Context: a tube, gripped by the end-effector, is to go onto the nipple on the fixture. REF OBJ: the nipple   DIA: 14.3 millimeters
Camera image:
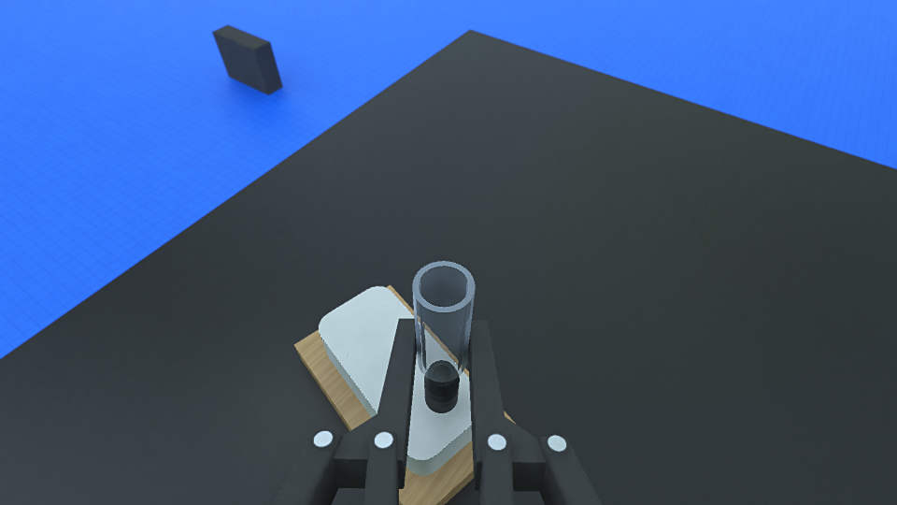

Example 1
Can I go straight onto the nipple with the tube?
Yes. It's lined up and straight, so guide it straight on.
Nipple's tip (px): (441, 373)
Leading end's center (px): (442, 359)
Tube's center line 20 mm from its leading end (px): (442, 332)
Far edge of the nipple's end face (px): (442, 360)
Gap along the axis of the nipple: 11.8 mm
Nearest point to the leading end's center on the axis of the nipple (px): (442, 359)
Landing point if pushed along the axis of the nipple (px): (441, 372)
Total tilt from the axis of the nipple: 0°
